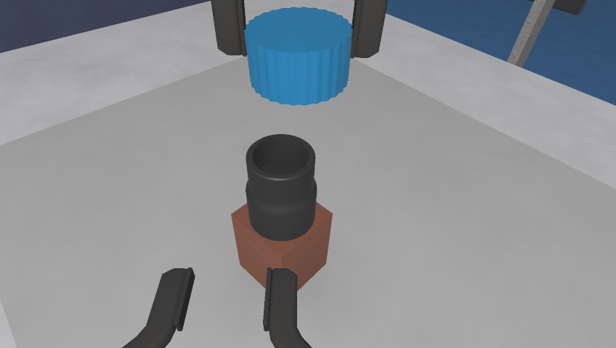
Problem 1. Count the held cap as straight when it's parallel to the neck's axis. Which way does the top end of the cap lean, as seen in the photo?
Left
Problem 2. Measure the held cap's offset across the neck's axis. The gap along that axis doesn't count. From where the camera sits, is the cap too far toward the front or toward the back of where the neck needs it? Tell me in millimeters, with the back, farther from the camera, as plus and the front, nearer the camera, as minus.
+5.7 mm
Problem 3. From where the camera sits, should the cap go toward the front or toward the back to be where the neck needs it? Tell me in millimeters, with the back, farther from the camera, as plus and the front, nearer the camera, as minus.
-5.7 mm
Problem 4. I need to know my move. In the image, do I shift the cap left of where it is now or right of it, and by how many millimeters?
Left of it, 6.8 mm
